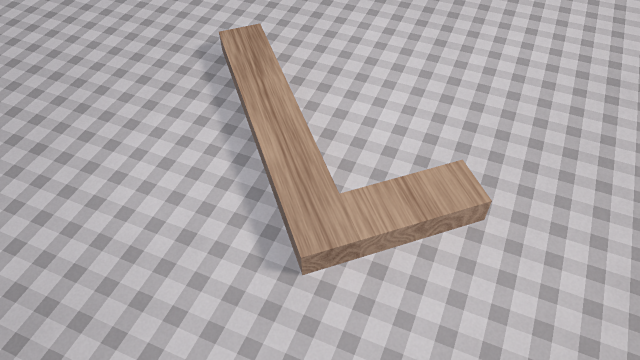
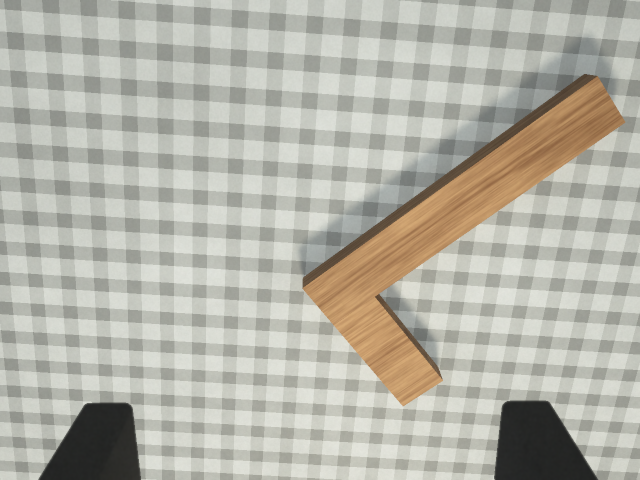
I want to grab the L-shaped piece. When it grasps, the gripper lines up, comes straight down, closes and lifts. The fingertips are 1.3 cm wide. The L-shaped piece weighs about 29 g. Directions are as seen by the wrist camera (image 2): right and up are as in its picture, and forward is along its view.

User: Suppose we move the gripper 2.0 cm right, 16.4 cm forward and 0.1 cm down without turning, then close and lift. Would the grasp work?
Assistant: Yes.

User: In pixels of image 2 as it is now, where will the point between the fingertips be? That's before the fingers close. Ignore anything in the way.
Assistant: [364, 319]
